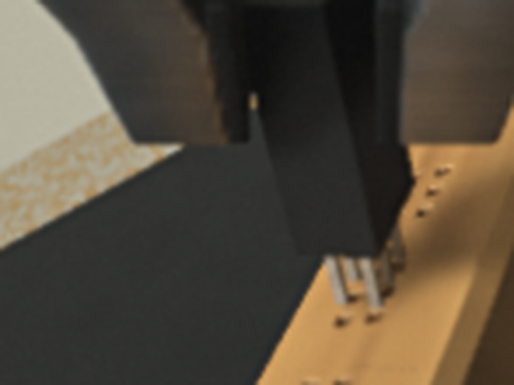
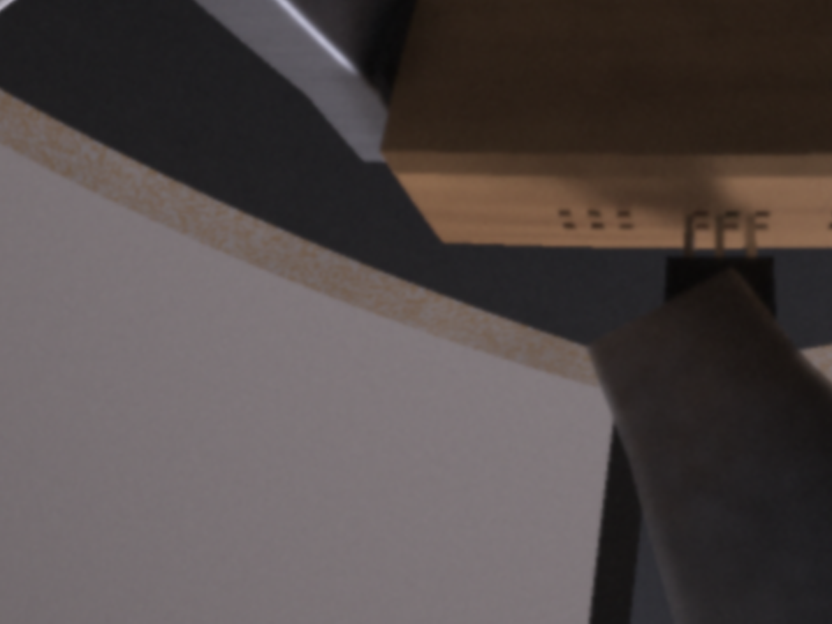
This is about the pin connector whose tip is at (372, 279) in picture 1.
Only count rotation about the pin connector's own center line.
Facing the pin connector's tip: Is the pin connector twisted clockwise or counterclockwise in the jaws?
Counterclockwise
